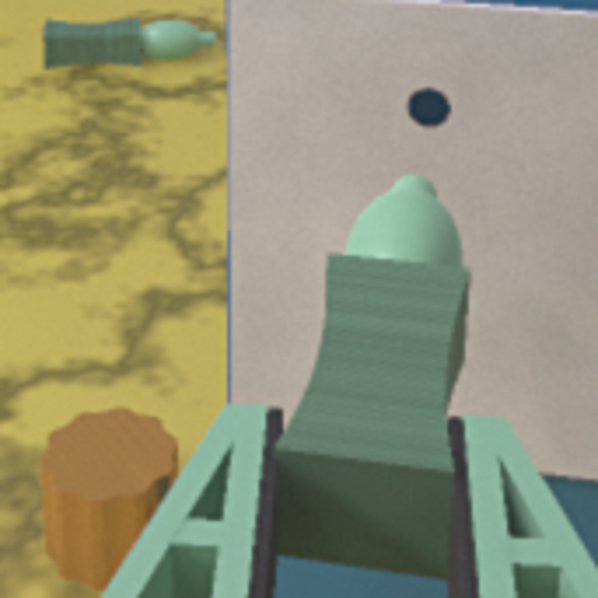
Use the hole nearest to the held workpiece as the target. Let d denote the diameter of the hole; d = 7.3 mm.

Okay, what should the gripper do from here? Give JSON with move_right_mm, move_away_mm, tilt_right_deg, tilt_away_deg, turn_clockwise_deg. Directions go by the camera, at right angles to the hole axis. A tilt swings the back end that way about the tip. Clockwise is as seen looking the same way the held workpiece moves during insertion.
{"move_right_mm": 0.0, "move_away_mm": 0.0, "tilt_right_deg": 0, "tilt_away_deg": 0, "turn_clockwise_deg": 0}
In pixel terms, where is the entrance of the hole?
(428, 107)
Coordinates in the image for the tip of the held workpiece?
(414, 193)
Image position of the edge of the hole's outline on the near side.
(432, 88)
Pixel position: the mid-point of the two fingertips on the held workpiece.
(363, 459)
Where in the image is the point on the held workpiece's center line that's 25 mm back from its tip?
(399, 288)
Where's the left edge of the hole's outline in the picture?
(407, 104)
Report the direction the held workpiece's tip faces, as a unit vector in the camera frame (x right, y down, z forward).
[0.19, -0.33, 0.93]
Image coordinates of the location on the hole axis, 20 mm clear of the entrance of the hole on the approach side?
(419, 164)
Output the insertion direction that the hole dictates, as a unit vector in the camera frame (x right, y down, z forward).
[0.19, -0.33, 0.93]
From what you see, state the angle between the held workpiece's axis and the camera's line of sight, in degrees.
29.5°
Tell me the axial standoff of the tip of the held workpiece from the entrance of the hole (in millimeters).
29.2 mm
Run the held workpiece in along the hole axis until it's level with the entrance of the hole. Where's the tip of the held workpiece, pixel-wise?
(429, 108)
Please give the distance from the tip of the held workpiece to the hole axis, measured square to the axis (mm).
0.1 mm
